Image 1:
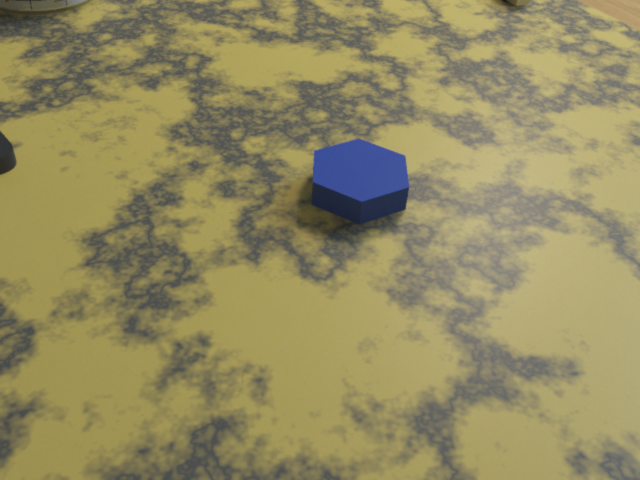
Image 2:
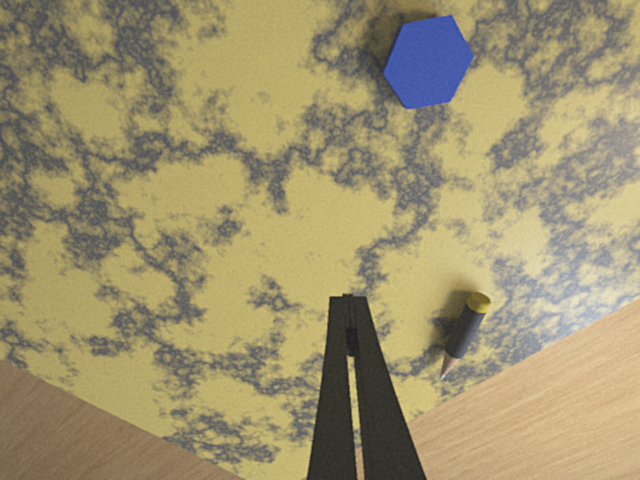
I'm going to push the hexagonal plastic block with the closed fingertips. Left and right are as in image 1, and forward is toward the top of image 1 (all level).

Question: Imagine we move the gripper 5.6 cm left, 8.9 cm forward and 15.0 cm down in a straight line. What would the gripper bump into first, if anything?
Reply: The hexagonal plastic block
